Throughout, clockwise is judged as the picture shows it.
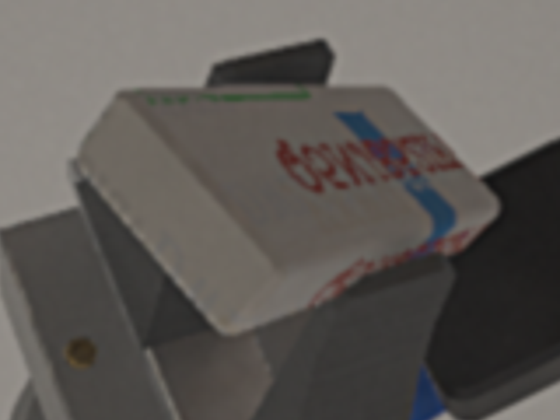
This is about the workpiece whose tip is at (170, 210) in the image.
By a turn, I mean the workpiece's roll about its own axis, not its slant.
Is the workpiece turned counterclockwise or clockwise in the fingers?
counterclockwise
